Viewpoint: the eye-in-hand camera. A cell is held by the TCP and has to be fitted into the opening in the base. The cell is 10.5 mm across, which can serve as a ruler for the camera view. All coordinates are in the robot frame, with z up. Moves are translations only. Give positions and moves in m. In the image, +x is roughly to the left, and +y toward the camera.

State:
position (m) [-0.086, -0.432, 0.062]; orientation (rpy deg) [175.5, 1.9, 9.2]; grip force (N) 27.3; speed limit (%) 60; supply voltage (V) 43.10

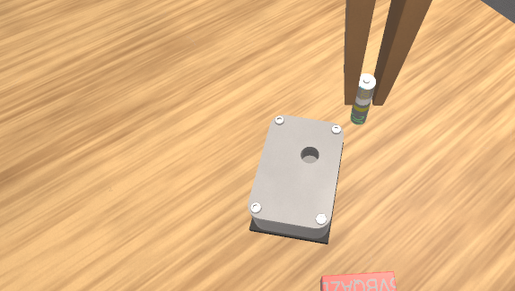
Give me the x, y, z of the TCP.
[-0.086, -0.432, 0.062]

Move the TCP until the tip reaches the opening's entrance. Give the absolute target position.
[-0.059, -0.401, 0.060]
